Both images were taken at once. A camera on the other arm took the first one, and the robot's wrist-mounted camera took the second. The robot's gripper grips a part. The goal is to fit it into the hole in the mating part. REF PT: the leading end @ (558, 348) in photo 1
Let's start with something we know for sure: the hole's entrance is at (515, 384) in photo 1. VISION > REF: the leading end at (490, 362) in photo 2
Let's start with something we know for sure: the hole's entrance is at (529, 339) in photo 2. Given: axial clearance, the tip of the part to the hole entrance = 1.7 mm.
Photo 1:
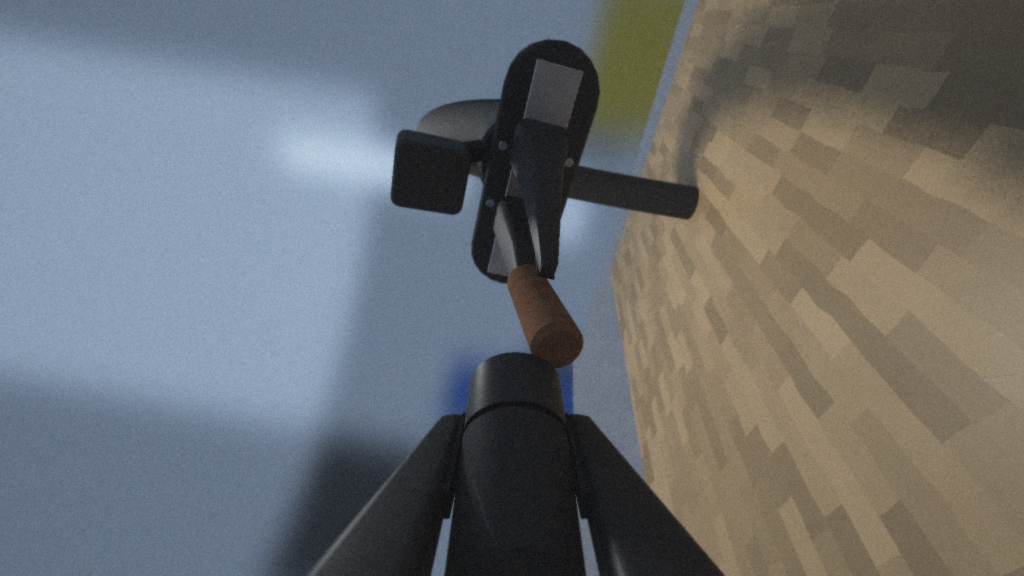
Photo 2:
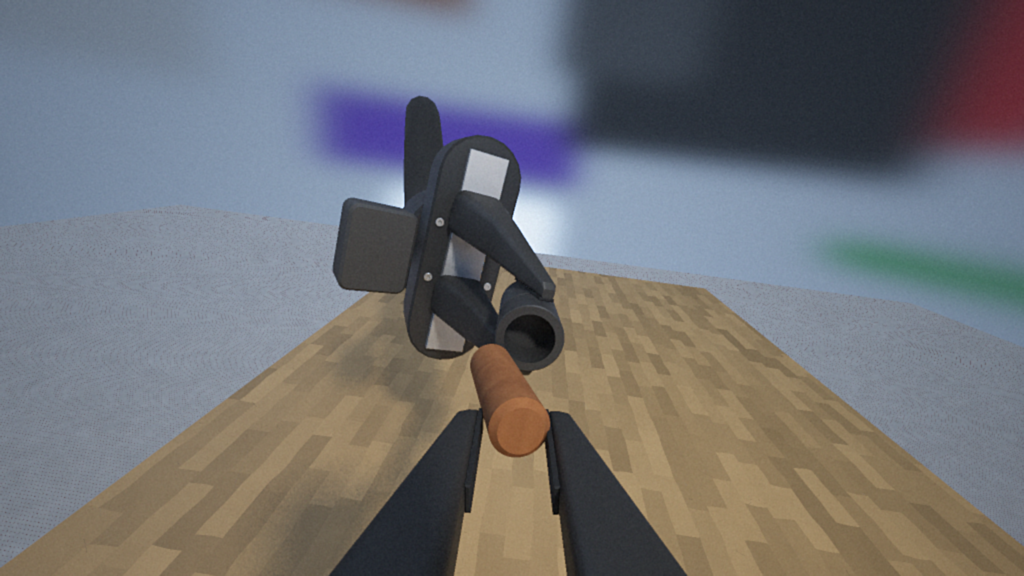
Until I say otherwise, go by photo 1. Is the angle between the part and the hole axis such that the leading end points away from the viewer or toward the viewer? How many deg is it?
10 degrees toward
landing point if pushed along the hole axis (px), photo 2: (490, 360)
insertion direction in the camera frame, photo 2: [0.01, -0.21, 0.98]
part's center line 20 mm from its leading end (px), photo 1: (541, 312)
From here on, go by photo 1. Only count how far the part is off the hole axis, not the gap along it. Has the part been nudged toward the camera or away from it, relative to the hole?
Toward it
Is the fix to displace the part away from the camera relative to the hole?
Yes
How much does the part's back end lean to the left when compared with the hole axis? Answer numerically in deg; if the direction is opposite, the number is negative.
9
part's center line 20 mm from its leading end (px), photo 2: (500, 385)
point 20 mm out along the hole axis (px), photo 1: (515, 333)
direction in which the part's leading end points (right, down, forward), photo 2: [-0.20, -0.11, 0.97]
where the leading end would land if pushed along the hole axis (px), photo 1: (559, 353)
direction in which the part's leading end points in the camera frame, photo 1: [0.15, 0.37, -0.92]
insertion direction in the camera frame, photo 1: [0.00, 0.53, -0.85]
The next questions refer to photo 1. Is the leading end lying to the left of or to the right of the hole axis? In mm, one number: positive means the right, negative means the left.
11
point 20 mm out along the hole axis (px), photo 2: (532, 365)
